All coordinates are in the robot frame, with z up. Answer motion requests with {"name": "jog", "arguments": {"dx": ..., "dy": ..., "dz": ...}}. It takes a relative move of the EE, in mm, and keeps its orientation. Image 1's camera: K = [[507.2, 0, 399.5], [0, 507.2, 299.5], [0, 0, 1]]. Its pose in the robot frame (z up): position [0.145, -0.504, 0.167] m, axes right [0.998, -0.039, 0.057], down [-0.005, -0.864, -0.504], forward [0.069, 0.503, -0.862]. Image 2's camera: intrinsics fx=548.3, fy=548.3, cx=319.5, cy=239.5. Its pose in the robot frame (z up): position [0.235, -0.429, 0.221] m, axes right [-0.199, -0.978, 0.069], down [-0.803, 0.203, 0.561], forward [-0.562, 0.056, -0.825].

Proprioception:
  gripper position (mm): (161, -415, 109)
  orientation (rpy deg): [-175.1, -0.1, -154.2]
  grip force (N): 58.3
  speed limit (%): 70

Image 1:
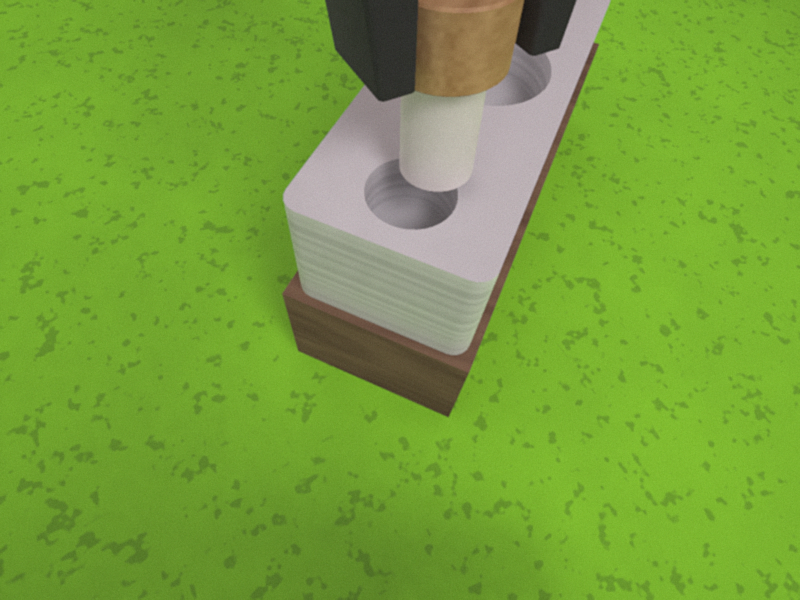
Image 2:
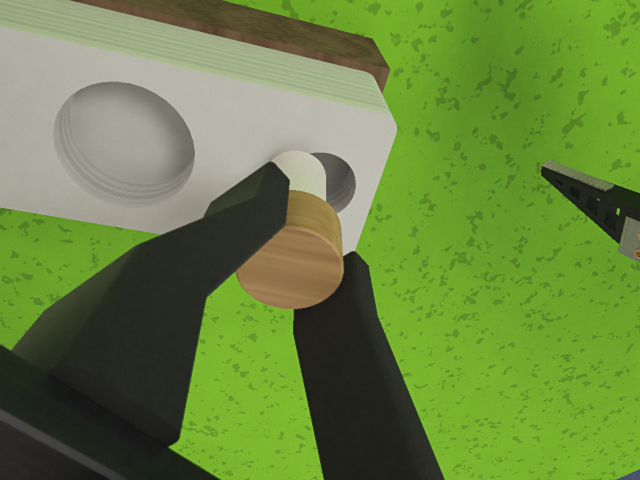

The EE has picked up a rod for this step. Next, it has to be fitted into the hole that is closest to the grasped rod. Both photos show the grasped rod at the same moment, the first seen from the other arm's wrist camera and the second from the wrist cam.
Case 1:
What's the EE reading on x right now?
161 mm
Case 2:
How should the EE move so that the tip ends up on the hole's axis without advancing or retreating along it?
{"name": "jog", "arguments": {"dx": -6, "dy": -6, "dz": 0}}
